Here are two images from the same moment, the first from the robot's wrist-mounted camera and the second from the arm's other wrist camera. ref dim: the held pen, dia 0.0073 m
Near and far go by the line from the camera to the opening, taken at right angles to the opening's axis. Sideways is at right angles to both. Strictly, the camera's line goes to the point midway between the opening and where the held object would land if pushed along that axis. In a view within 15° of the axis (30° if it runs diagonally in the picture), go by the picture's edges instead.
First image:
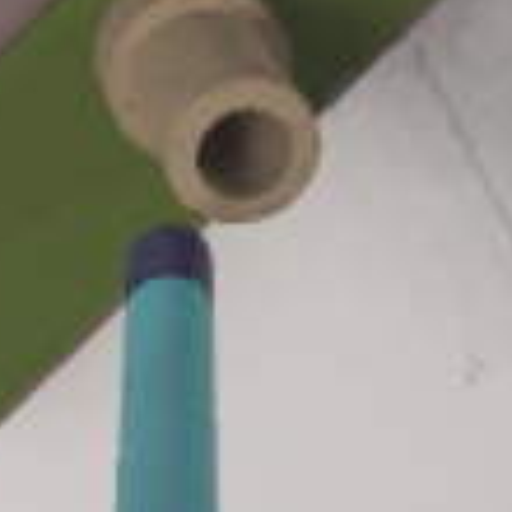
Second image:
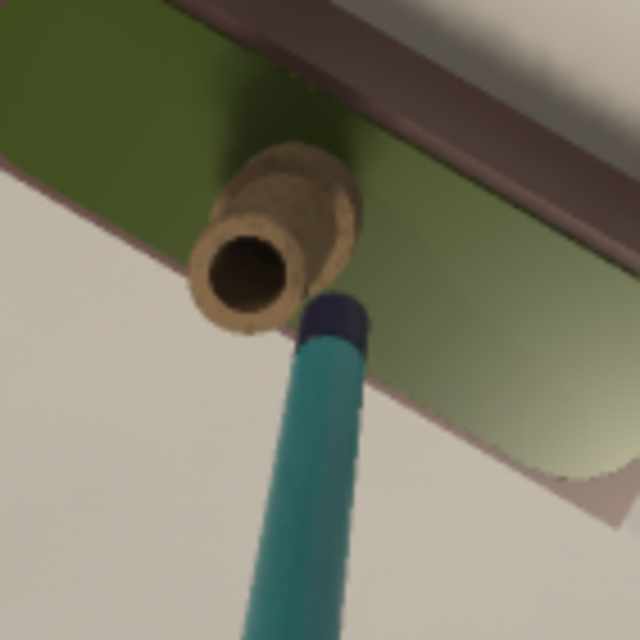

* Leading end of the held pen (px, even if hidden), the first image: (170, 257)
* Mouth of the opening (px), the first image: (244, 154)
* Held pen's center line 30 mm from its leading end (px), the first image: (168, 428)
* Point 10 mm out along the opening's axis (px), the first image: (269, 197)
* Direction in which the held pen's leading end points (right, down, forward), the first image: [0.17, -0.51, 0.85]
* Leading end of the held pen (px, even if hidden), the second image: (335, 320)
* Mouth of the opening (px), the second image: (247, 274)
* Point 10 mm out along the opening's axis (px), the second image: (228, 300)
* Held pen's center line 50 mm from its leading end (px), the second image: (295, 607)
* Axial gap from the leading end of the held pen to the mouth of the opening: 2.2 mm
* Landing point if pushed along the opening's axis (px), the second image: (337, 314)
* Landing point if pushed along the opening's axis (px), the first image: (165, 247)
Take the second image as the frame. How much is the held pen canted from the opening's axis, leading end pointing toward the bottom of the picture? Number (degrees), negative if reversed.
-9
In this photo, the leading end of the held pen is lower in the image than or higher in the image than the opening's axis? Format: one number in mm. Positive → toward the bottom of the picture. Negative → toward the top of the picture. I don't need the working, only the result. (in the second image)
4.2
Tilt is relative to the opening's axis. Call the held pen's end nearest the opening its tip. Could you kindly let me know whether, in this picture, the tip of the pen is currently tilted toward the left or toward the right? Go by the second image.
The tip is tilted toward the left.
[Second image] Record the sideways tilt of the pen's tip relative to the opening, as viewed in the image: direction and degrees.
Left, 5°
